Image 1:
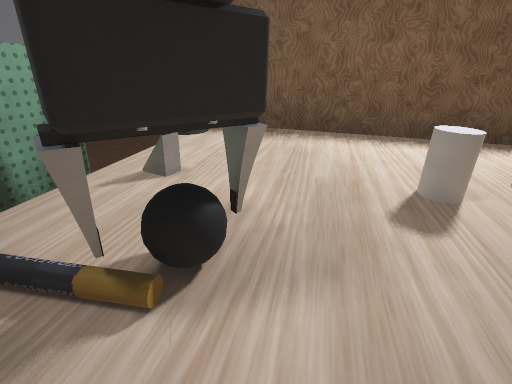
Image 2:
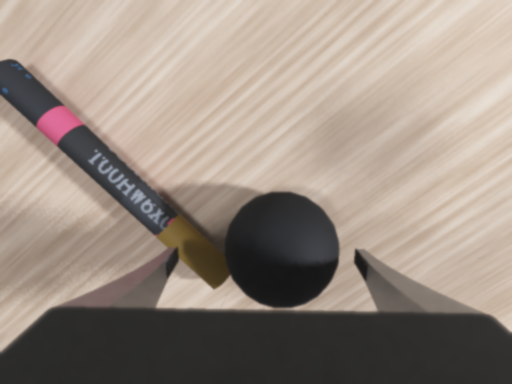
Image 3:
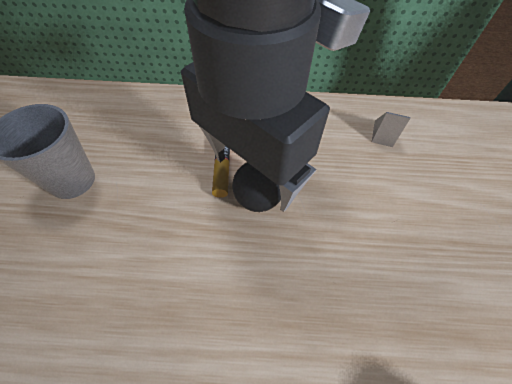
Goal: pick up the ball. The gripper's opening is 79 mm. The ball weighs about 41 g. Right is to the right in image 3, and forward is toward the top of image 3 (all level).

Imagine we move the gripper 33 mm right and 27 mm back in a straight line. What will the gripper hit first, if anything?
The ball
